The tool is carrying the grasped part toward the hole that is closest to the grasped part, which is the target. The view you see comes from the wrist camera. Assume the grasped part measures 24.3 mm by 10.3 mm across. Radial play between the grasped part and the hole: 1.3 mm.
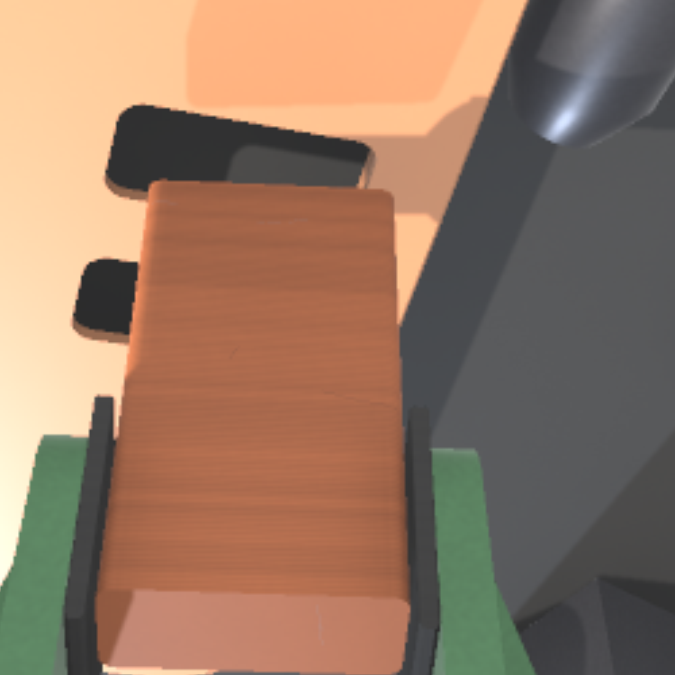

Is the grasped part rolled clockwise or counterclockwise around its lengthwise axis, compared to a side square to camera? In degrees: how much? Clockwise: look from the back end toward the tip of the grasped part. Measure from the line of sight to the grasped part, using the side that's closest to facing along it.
0°

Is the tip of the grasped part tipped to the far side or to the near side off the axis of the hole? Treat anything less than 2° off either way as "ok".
ok

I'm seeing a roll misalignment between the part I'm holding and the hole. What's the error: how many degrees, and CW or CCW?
11° CCW

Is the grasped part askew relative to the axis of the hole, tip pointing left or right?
right

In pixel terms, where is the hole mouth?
(240,170)

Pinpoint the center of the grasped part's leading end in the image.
(270,223)

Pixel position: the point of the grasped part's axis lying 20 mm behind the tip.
(263,371)

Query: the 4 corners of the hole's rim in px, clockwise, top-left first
(121,100), (382,145), (350,235), (100,194)

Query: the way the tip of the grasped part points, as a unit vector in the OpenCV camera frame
[-0.01, -0.61, 0.79]

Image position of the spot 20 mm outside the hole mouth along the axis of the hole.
(237,310)

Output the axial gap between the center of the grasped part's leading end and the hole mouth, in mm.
7.2 mm

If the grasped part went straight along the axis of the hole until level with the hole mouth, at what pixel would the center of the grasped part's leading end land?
(270,175)

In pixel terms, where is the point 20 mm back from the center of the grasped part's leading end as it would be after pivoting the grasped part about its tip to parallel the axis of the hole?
(270,373)
